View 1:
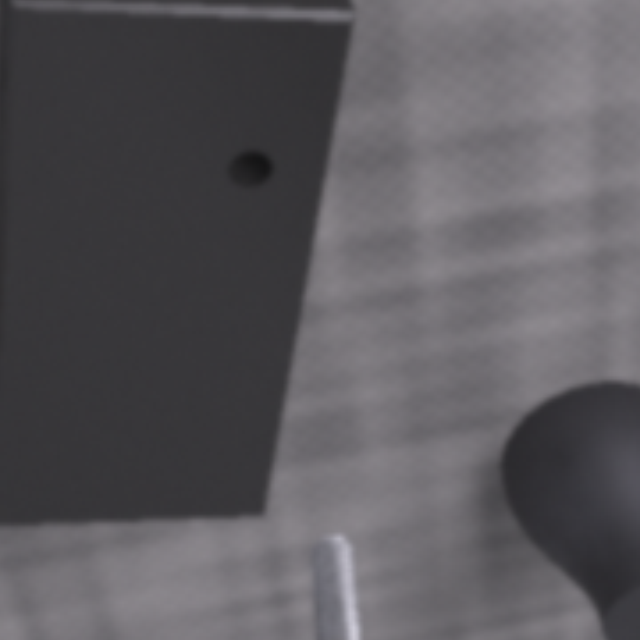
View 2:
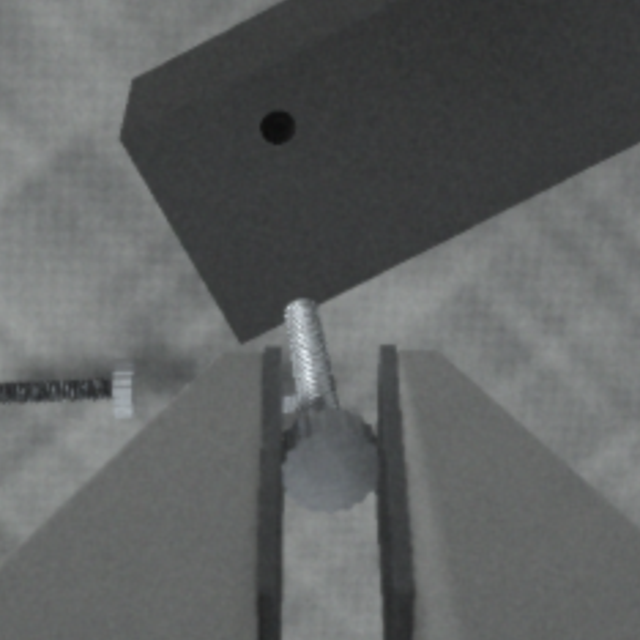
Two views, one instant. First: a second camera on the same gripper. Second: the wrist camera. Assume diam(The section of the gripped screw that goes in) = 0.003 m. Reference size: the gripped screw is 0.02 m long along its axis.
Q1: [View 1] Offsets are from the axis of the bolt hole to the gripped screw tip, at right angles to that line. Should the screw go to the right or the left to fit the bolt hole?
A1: It should go to the right.
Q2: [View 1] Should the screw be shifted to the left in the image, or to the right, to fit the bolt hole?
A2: It should be shifted to the right.
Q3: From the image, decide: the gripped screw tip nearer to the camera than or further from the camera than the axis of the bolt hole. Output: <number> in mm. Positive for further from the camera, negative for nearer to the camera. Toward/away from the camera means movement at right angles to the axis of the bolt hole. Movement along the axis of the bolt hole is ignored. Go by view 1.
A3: 0
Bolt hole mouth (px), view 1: (250, 169)
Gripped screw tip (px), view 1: (331, 549)
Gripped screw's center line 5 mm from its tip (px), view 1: (335, 606)
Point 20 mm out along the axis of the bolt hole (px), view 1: (285, 316)
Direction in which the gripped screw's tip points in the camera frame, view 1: [-0.07, -0.60, 0.80]
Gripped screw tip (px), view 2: (302, 313)
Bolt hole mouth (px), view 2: (278, 127)
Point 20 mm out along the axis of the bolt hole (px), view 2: (284, 197)
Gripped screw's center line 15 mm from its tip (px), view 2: (323, 429)
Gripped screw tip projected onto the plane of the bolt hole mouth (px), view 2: (283, 129)
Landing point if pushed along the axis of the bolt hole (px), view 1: (244, 173)
